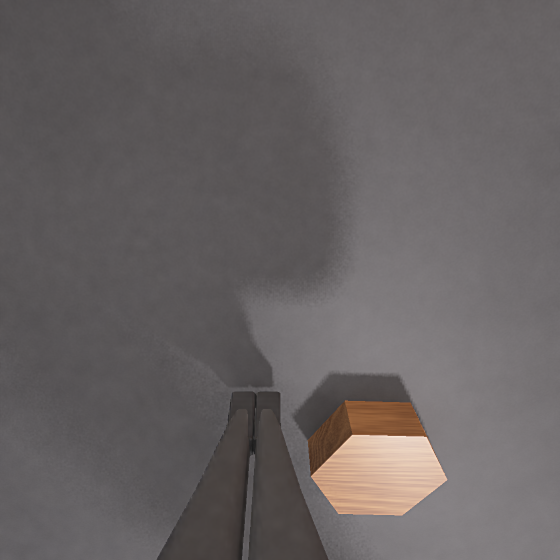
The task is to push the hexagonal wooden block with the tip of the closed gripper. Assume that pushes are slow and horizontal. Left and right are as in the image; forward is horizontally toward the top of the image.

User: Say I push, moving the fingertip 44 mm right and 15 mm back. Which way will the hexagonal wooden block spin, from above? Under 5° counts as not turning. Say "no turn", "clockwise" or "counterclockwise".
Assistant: clockwise
